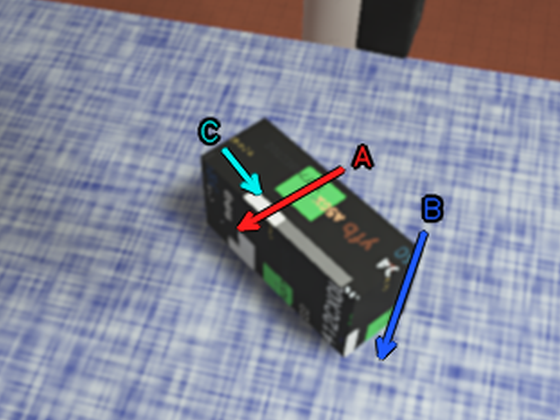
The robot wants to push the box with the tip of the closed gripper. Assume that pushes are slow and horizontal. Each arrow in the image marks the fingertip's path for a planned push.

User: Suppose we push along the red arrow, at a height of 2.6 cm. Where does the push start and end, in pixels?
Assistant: From (341, 170) to (241, 227)

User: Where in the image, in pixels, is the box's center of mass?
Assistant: (303, 235)

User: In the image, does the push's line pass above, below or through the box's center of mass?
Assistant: Above it

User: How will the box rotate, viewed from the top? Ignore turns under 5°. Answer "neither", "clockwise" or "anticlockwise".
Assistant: anticlockwise
